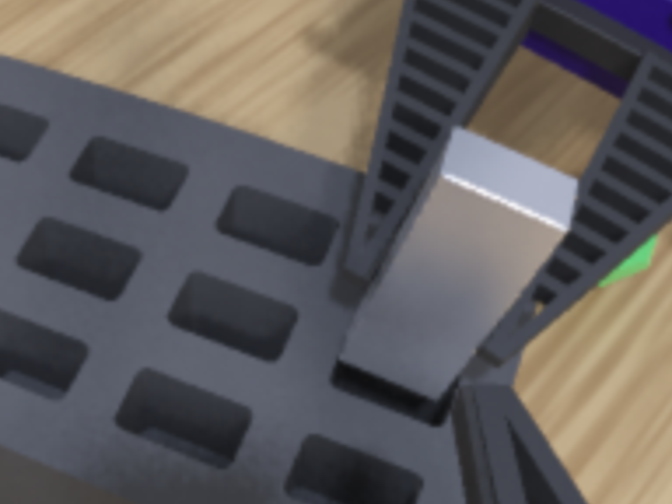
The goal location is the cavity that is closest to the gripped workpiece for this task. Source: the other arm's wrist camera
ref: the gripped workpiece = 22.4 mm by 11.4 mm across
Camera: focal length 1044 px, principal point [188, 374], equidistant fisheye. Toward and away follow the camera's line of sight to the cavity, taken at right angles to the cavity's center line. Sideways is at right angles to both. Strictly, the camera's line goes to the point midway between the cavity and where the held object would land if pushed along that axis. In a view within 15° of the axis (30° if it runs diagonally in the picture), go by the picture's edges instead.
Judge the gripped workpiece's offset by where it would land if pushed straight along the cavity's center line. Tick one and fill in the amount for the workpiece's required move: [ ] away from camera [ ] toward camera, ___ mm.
Toward camera, 2.1 mm

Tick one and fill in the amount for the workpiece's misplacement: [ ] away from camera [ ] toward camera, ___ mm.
Away from camera, 2.1 mm

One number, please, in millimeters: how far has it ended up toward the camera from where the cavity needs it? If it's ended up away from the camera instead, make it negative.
-2.1 mm

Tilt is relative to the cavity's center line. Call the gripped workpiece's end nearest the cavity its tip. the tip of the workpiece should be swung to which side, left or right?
right

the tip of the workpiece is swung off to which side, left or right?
left

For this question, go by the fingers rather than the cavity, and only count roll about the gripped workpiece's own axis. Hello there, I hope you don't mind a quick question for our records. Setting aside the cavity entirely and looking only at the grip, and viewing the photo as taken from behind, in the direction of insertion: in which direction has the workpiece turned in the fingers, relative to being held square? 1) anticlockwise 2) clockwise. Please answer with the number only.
1

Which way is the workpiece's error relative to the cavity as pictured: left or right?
Left
